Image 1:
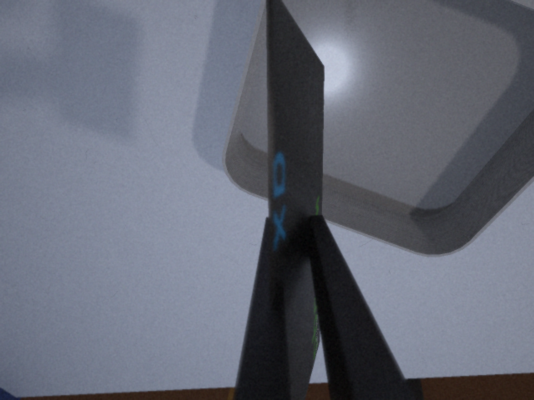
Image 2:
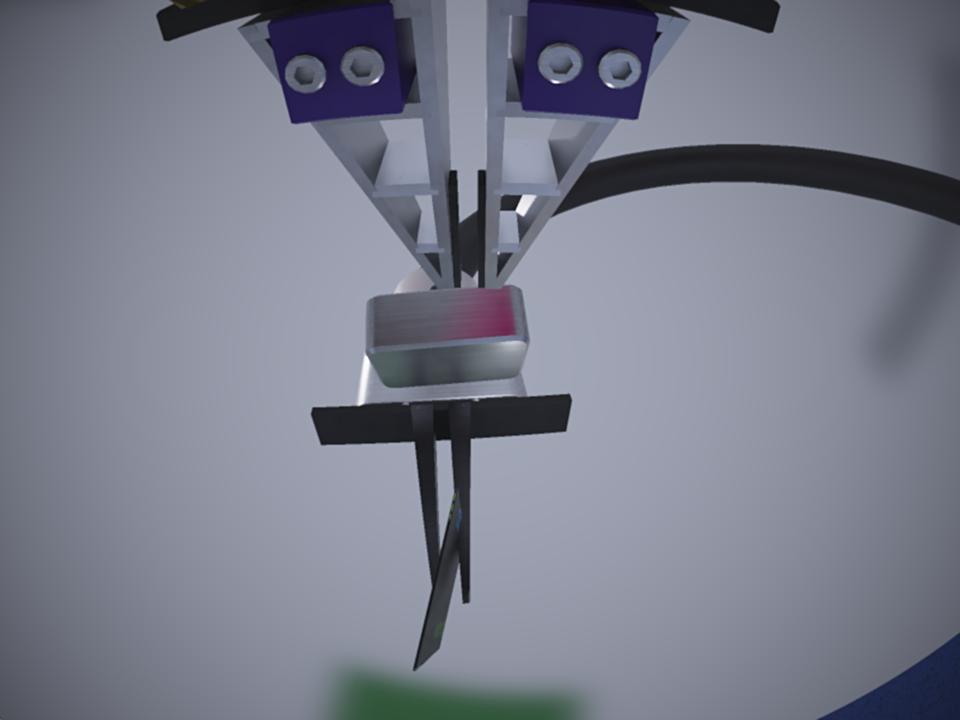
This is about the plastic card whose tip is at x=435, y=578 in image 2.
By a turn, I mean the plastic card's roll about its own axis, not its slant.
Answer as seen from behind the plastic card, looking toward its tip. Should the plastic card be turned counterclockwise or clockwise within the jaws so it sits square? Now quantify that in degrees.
clockwise, 16°
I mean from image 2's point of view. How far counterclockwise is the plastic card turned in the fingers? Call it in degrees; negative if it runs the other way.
-16
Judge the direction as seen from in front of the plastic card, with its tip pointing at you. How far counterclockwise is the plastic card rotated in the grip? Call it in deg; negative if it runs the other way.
-16
